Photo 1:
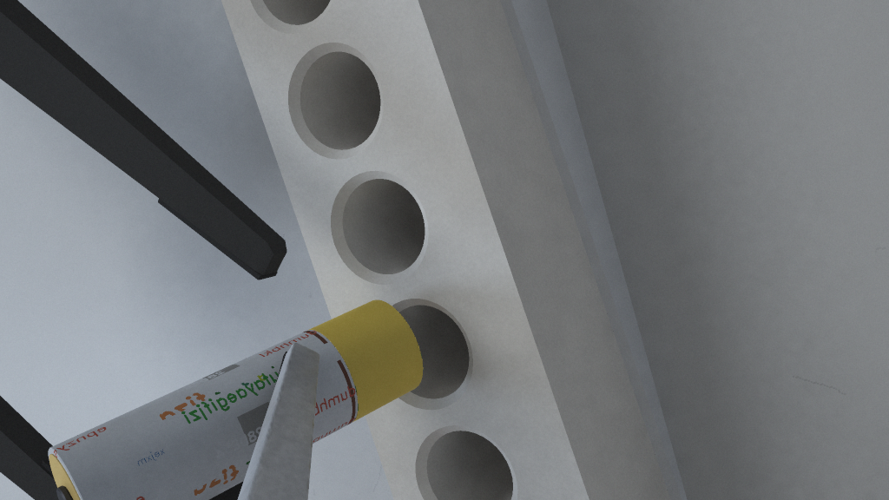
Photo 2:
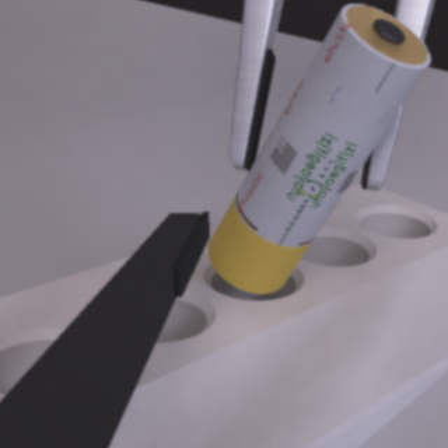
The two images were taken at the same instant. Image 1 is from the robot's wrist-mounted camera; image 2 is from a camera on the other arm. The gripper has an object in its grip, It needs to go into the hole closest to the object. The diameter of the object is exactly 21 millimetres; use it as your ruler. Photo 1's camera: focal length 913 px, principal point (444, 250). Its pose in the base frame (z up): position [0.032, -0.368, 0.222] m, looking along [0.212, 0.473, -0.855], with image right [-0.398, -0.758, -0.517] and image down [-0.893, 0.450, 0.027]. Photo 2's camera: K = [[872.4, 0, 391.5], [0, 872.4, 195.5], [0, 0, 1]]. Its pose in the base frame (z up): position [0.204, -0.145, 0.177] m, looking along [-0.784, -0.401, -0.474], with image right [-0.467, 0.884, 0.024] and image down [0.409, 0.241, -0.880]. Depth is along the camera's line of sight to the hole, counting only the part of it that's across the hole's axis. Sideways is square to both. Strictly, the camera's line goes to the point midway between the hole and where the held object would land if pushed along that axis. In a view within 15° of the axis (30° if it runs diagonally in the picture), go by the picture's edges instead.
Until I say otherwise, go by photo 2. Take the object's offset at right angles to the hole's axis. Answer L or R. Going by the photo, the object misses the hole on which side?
L

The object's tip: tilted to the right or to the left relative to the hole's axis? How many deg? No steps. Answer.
left, 21.0°

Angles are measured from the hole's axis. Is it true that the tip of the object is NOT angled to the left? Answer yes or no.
no

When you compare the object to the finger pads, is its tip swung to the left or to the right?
left

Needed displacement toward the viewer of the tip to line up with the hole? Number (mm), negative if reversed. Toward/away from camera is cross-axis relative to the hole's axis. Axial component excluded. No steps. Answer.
-4

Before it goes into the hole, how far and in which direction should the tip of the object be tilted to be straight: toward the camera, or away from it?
16.7° toward the camera

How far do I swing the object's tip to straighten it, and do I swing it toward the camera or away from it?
16.7°, toward the camera

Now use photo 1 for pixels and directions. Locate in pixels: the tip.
(393, 344)

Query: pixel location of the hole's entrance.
(421, 354)

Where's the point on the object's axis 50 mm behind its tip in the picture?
(179, 451)

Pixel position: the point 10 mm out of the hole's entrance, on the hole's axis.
(398, 367)

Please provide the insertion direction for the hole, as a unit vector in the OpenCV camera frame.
[0.47, -0.18, 0.86]

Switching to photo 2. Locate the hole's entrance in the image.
(254, 276)

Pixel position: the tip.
(247, 261)

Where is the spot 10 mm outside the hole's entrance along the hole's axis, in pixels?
(256, 240)

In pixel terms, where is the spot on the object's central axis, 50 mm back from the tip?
(342, 108)

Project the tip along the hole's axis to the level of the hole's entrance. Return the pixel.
(246, 284)

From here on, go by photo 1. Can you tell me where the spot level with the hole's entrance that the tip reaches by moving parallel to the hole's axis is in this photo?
(408, 337)

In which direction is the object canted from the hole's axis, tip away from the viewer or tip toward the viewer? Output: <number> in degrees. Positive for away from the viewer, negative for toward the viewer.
-26.6
